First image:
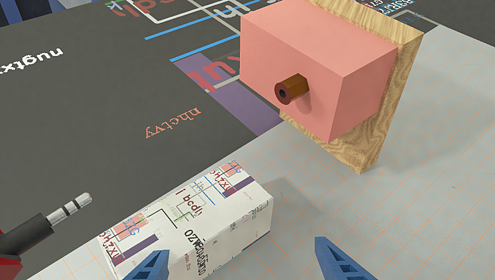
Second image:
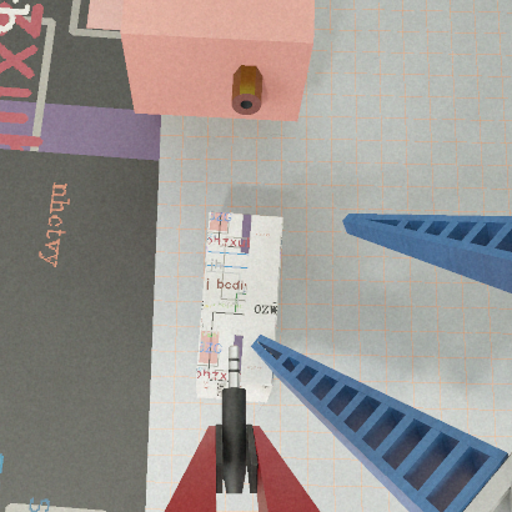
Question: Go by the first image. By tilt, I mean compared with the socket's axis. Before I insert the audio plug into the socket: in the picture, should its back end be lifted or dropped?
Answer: Lifted
